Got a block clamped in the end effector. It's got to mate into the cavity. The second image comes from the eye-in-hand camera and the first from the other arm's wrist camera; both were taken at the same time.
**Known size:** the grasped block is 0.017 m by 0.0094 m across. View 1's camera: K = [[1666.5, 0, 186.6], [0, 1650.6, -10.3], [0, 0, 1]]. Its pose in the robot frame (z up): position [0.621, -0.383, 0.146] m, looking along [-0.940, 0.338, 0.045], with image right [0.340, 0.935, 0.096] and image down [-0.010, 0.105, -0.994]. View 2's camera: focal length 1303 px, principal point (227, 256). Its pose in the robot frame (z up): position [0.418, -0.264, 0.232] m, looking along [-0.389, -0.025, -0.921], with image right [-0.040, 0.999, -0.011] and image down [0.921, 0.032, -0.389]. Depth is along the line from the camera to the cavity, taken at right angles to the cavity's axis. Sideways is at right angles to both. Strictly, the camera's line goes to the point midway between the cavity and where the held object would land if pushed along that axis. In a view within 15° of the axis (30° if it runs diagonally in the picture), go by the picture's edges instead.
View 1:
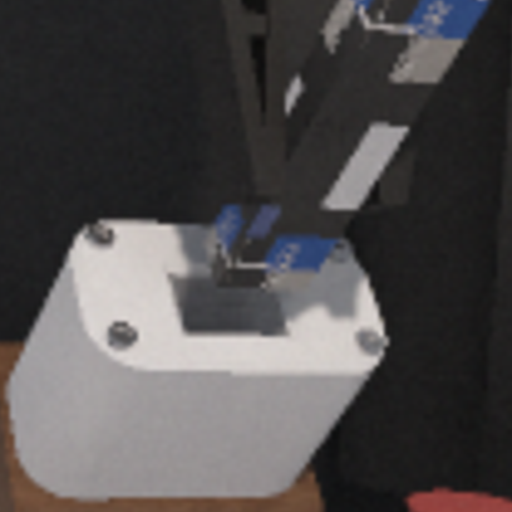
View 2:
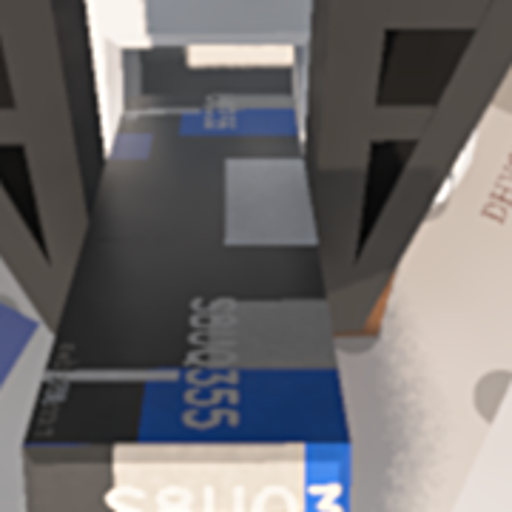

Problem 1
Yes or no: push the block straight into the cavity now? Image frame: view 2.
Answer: Yes. It's lined up and straight, so slide it straight in.
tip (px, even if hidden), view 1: (253, 269)
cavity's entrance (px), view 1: (232, 299)
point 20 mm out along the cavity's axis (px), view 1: (274, 229)
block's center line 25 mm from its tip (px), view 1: (308, 176)
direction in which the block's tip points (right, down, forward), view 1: [-0.34, 0.71, 0.61]
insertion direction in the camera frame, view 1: [-0.33, 0.71, 0.61]
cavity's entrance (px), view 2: (212, 105)
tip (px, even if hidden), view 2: (209, 137)
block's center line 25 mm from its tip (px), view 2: (205, 219)
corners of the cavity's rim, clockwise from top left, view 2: (119, 49), (304, 48), (303, 159), (123, 160)
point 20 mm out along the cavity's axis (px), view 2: (209, 158)
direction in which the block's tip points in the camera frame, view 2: [0.00, -0.37, 0.93]
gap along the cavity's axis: 10 mm
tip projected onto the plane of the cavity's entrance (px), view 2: (211, 112)
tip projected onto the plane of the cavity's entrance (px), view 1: (233, 303)
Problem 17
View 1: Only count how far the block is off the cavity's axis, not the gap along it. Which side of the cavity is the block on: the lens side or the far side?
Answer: the lens side
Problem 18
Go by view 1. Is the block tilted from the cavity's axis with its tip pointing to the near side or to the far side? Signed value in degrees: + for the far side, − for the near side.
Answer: 0
